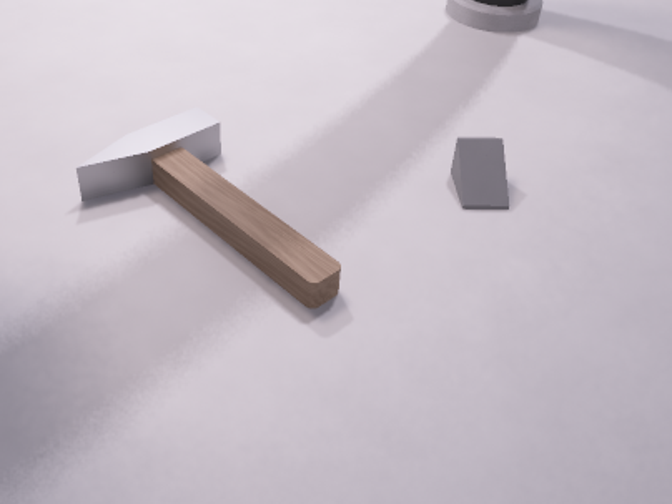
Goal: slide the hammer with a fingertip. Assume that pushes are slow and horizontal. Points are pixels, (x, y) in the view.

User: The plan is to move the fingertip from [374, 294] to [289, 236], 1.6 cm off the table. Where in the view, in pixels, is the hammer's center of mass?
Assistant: [166, 156]

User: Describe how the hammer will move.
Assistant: It slides along with almost no turn.
